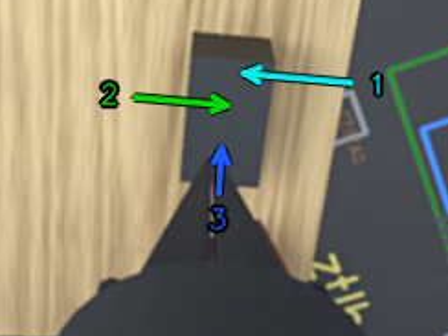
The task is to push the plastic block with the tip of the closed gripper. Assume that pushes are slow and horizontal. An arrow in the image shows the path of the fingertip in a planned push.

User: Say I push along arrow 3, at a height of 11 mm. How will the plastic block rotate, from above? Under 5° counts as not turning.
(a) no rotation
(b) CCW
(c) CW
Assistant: a
